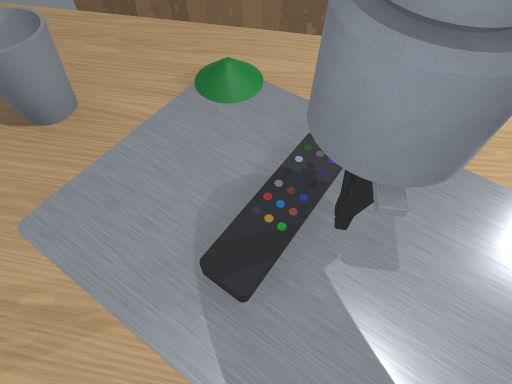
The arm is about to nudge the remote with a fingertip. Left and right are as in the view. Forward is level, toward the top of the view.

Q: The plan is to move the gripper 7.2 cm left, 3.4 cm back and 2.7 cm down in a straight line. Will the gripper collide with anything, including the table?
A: Yes.
